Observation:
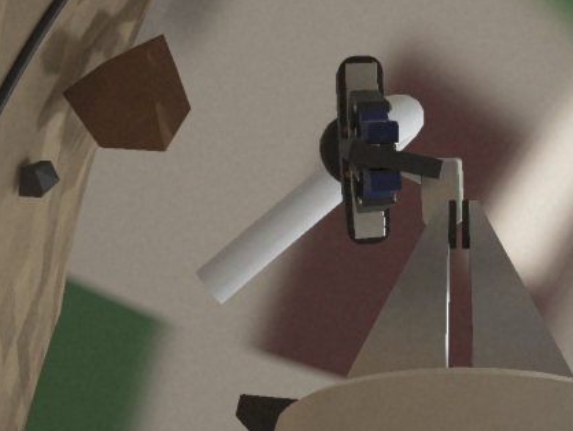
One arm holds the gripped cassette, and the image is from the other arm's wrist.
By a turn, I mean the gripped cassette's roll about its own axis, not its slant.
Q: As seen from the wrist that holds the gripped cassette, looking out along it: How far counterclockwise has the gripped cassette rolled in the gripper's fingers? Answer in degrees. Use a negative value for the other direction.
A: 15
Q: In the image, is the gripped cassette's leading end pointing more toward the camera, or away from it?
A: Toward
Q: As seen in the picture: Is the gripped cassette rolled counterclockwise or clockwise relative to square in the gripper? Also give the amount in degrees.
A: Clockwise, 15 degrees
